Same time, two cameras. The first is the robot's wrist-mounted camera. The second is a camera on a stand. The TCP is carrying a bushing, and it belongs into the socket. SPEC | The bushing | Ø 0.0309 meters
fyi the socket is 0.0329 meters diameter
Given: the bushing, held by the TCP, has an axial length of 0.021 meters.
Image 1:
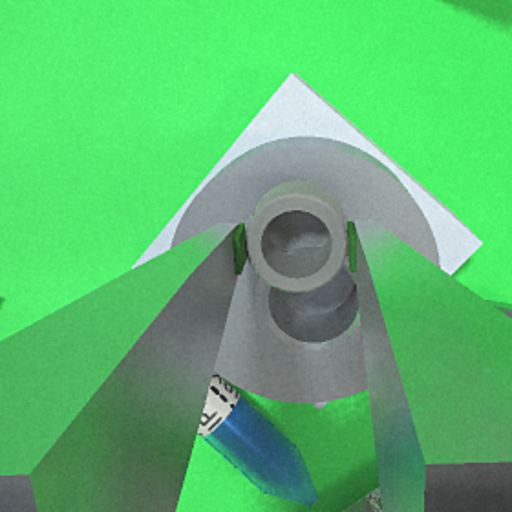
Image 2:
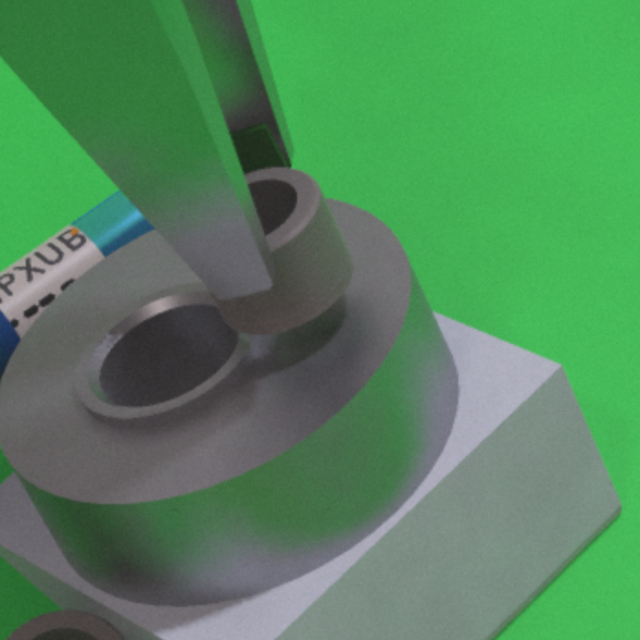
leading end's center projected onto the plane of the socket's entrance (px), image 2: (296, 306)
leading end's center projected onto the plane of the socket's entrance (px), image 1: (299, 221)
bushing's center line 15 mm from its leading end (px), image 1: (297, 239)
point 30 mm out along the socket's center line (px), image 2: (110, 245)

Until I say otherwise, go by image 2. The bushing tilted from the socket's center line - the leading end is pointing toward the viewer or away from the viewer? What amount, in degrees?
0 degrees

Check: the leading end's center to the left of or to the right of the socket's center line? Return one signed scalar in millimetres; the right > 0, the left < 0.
+30

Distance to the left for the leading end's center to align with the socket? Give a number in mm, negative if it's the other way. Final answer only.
+30
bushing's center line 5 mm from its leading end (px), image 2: (278, 268)
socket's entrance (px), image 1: (313, 303)
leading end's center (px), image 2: (286, 285)
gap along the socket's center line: 6 mm

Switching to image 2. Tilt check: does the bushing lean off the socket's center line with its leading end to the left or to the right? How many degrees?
0 degrees

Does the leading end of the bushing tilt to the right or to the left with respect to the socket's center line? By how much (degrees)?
0 degrees
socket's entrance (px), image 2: (165, 348)
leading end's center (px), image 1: (299, 226)

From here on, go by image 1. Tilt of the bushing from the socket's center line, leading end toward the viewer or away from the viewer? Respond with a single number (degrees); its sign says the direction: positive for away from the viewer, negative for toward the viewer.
0
